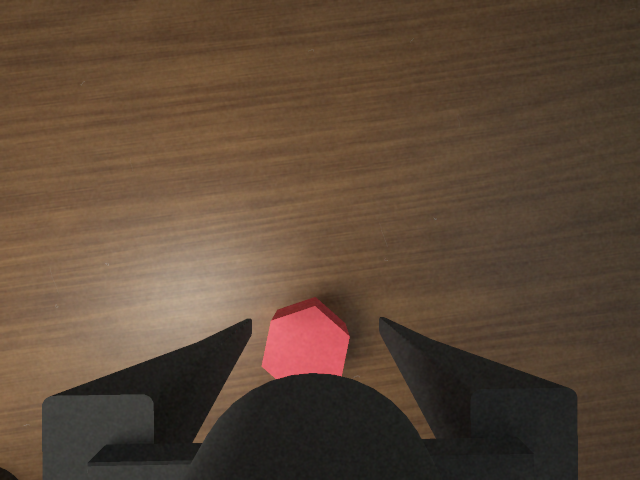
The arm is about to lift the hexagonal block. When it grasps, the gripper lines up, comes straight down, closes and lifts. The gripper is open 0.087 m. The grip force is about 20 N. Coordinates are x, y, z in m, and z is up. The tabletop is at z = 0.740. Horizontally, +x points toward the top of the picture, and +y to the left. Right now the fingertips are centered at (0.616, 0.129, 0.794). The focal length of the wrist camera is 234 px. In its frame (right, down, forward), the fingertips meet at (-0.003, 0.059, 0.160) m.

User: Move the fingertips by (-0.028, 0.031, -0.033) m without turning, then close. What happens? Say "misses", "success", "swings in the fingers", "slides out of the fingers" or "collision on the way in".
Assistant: collision on the way in

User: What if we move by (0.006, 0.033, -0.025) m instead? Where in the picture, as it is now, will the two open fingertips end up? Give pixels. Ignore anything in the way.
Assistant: (219, 307) and (329, 306)

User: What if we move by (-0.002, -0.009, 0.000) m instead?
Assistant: (265, 329) and (392, 327)

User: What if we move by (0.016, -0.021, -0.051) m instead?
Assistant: (290, 287) and (386, 286)

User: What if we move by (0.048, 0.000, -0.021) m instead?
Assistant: (259, 254) and (372, 253)

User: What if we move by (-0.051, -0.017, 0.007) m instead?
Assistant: (274, 407) and (406, 405)

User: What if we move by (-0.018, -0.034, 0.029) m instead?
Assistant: (298, 376) and (452, 374)
